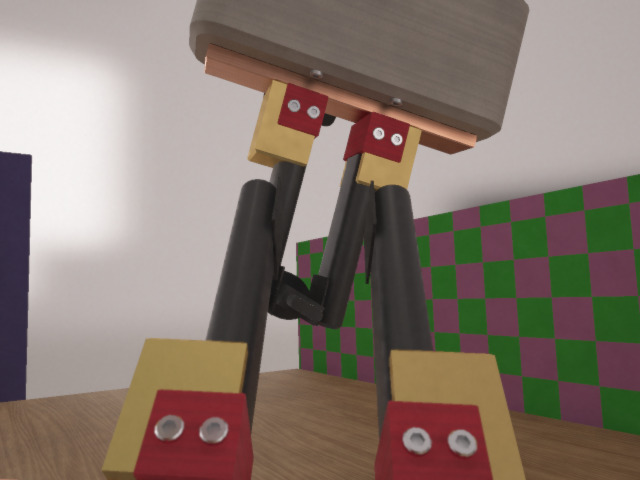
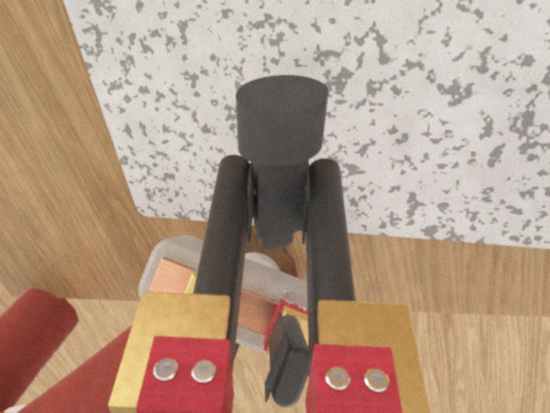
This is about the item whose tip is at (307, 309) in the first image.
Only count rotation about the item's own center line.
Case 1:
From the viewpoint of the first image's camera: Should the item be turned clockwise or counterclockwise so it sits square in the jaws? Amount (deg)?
17° counterclockwise
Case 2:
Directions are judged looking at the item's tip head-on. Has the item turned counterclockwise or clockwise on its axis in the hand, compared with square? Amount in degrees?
17° clockwise
